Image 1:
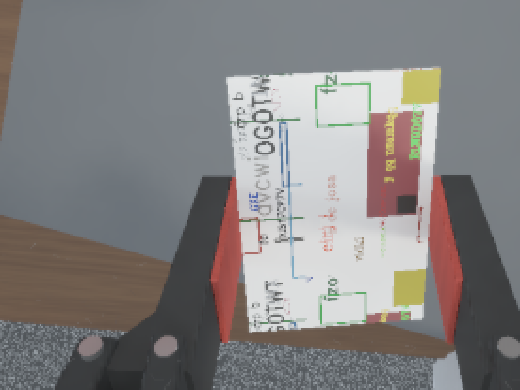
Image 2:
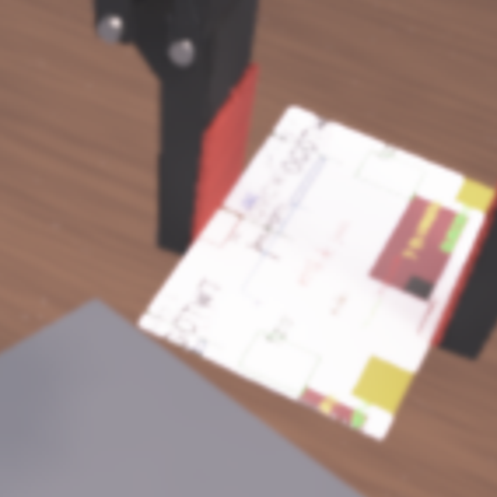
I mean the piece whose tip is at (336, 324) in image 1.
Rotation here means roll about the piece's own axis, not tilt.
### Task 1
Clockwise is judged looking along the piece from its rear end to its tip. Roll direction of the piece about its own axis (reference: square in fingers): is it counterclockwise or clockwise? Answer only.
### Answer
counterclockwise
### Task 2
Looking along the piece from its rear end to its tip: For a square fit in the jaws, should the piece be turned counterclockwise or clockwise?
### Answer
clockwise
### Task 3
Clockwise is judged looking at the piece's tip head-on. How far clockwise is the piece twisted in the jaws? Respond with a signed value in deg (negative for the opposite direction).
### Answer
6
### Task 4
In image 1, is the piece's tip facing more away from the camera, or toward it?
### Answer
away
